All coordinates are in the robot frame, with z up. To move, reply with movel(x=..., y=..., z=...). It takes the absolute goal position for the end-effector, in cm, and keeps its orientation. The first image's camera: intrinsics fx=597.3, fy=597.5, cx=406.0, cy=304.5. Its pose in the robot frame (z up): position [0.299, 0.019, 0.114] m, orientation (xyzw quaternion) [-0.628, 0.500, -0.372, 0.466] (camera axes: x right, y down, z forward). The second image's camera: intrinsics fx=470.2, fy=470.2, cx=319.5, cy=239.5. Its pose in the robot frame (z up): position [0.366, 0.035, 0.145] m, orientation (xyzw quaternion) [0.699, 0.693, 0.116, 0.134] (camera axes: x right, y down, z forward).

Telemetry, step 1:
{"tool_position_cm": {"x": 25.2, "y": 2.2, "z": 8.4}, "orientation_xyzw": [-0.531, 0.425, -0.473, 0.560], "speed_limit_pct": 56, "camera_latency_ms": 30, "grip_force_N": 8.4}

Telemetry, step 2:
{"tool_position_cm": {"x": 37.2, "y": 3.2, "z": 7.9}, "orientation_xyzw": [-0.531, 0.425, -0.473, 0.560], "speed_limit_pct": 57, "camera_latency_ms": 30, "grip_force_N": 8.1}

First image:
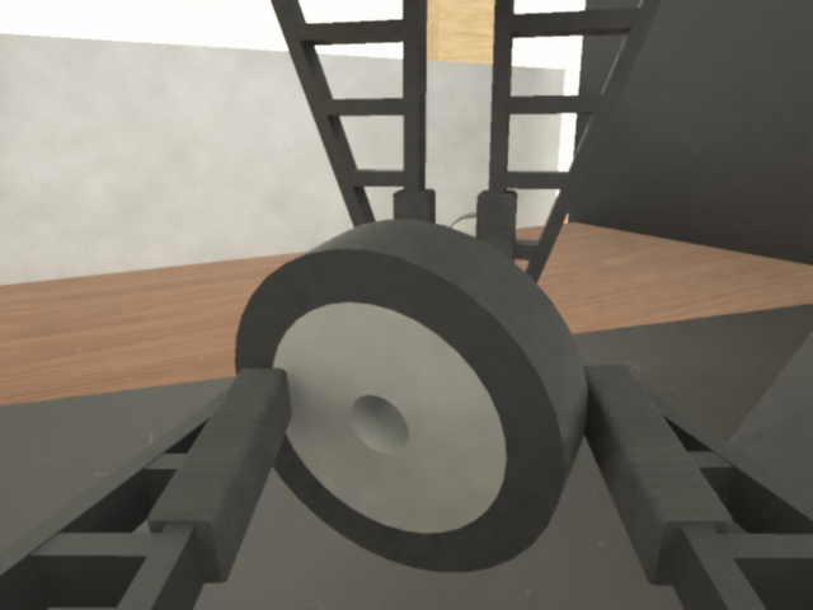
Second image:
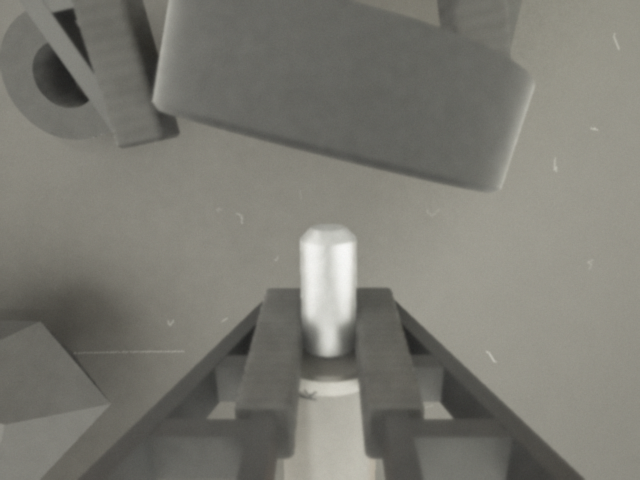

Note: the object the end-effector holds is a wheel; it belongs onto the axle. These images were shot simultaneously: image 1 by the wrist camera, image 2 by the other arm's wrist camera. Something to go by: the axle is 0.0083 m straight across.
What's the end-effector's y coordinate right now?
3.2
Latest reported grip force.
8.1 N
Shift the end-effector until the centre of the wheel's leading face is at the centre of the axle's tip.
movel(x=38.3, y=3.2, z=8.0)
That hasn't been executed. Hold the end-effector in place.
movel(x=37.2, y=3.2, z=7.9)
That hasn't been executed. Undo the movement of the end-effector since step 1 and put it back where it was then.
movel(x=25.2, y=2.2, z=8.4)
